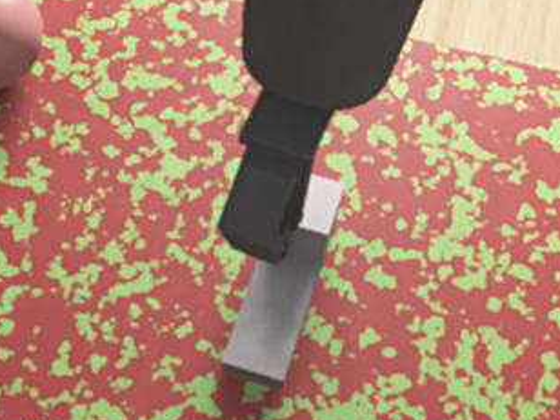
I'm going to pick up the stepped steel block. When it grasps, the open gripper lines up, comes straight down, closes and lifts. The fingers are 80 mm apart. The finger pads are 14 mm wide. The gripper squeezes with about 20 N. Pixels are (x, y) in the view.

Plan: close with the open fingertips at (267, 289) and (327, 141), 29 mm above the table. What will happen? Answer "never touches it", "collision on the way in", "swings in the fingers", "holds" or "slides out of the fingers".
holds
